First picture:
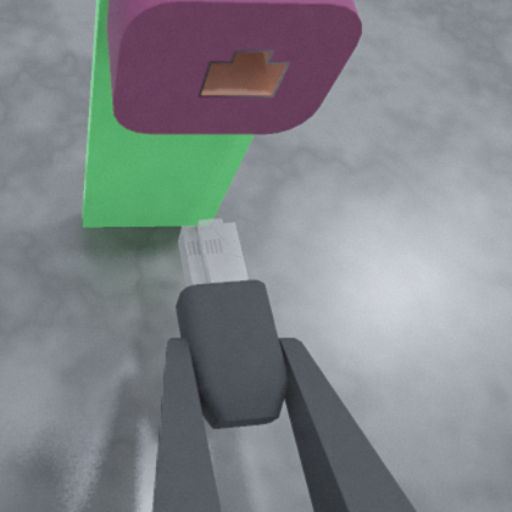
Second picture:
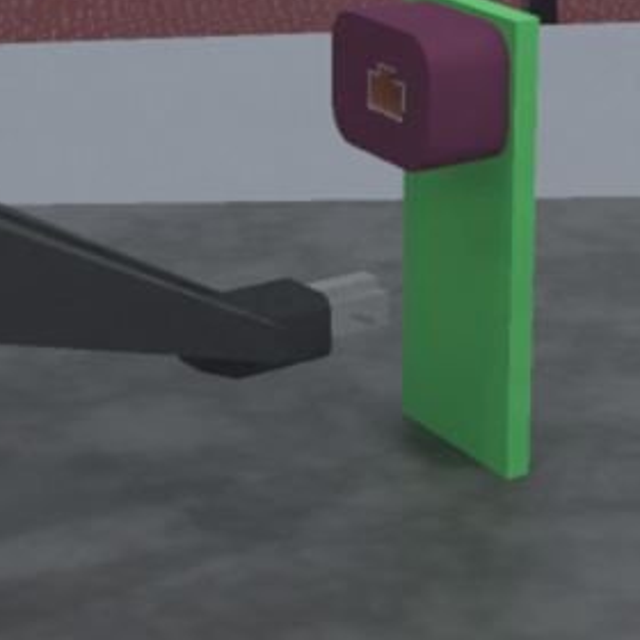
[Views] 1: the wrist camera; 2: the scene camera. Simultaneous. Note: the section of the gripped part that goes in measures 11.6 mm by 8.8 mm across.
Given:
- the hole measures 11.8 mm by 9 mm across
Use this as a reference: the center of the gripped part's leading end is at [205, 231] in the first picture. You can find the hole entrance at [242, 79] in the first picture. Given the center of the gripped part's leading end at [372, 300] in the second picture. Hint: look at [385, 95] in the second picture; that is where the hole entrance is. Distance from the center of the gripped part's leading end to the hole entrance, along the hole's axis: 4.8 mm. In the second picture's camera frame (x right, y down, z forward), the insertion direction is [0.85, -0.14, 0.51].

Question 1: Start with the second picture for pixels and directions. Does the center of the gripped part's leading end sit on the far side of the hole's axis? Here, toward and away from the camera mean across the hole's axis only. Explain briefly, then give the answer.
The second picture: tip at [372, 300], hole at [385, 95]
The first picture: tip at [205, 231], hole at [242, 79]
Let g be the gap along the axis, d the offset away from the second picture's camera, and s the offset downward in the second picture
s ≈ 38.8 mm
In the second picture it looks 9.3 mm out along the axis: 0.85 g + 0.52 d - 0.03 s = 9.3
In the first picture it looks -14.4 mm across the axis (right is positive): -1.0 d - 0.06 s = -14.4
Solving: g = 4.9 mm, d = 12.1 mm
=> yes

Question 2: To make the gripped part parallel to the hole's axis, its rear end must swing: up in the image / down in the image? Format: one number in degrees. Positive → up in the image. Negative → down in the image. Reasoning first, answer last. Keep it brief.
Tip at [372, 300]
20 mm back along its center line: [286, 321]
If it were straight, that would be at [284, 320]
The difference has a component of 1.2 px down in the image
At about 5.23 px/mm, that's 1.2 / 5.23 = 0.2 mm
Its rear end leans asin(0.2 / 20) = 1° that way, so its tip points up in the image
=> 1

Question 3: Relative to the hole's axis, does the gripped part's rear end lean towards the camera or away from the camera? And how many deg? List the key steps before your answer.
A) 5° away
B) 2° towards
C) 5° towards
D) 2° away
If it were straight, the gripped part would be seen about 60° from end-on
It's seen about 58° from end-on
Its rear end leans 60 - 58 = 2° towards the camera, so its tip points away from the camera
=> B
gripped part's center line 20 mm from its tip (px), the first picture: [223, 316]
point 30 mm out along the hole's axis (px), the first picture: [279, 247]
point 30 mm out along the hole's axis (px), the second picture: [250, 118]
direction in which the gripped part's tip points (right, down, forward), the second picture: [0.82, -0.15, 0.55]
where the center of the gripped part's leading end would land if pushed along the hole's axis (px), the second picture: [392, 295]
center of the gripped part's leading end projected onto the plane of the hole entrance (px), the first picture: [202, 212]
